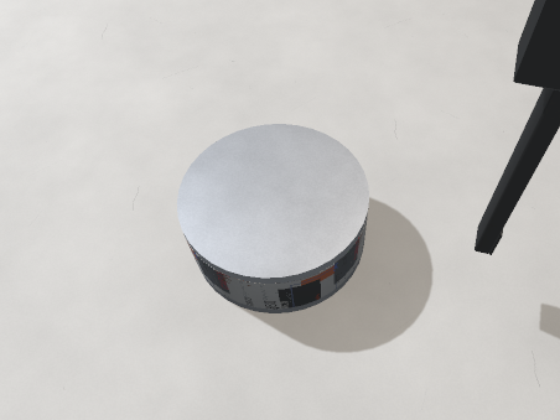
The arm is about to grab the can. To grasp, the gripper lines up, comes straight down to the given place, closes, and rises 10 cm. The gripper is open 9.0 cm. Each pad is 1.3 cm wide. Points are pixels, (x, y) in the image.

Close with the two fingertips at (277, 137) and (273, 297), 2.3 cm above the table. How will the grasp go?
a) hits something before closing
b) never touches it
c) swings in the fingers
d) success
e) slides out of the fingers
d
